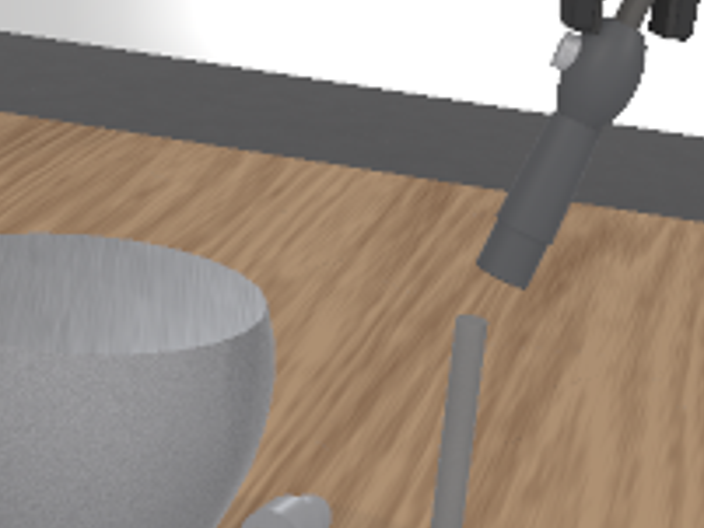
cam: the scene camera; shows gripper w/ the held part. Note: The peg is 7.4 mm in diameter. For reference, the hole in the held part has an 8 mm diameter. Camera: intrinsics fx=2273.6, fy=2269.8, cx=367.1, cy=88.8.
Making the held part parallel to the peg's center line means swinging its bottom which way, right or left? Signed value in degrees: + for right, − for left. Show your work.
Bottom at [500, 277]
50 mm back along its center line: [599, 77]
If it were straight, that would be at [527, 60]
The difference has a component of 74.6 px right
At about 4.53 px/mm, that's 74.6 / 4.53 = 16.5 mm
Its back end leans asin(16.5 / 50) = 19° that way, so its bottom points left
Answer: 19
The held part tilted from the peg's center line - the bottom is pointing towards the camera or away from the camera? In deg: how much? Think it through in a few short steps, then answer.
If it were straight, the held part would be seen about 73° from end-on
It's seen about 84° from end-on
Its back end leans 84 - 73 = 11° away from the camera, so its bottom points towards the camera
Answer: 11 degrees towards
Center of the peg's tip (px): [471, 320]
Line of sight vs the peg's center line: 72 degrees
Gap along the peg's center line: 12.0 mm
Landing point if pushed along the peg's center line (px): [494, 327]
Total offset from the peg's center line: 6.2 mm
